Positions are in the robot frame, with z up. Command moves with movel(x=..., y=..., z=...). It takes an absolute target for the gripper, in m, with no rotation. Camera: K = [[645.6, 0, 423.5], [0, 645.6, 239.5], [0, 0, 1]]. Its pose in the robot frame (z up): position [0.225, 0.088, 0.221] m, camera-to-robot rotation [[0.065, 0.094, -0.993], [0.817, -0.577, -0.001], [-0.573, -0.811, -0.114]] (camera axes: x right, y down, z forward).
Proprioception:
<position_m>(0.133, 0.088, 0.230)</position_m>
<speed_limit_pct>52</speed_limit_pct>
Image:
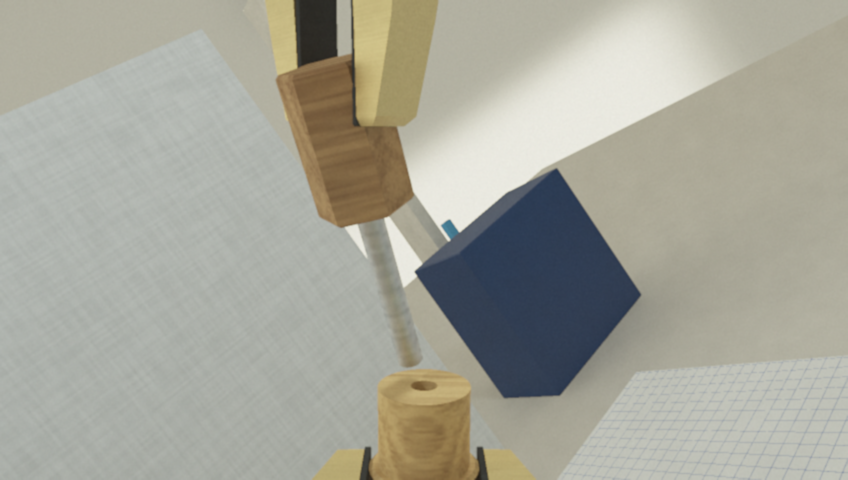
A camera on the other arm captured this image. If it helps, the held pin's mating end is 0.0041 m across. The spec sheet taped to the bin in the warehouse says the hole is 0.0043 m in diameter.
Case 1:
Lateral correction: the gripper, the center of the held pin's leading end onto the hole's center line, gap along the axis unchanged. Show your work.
Now at (0.133, 0.088, 0.230)
Move by (0.003, 0.001, -0.001)
x: 0.133 + 0.003 = 0.136
y: 0.088 + 0.001 = 0.089
z: 0.230 - 0.001 = 0.229
=> movel(x=0.136, y=0.089, z=0.229)

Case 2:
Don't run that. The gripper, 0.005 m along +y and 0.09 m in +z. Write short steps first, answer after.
Now at (0.133, 0.088, 0.230)
Move by (0.000, 0.005, 0.090)
x: 0.133 + 0.000 = 0.133
y: 0.088 + 0.005 = 0.093
z: 0.230 + 0.090 = 0.320
=> movel(x=0.133, y=0.093, z=0.320)
